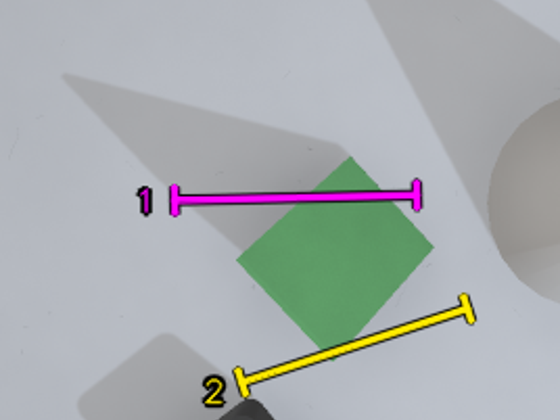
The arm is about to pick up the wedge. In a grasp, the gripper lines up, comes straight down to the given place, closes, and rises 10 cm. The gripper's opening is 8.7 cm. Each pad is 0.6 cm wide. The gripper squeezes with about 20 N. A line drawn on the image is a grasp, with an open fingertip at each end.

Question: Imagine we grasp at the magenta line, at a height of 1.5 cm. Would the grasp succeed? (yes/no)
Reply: no
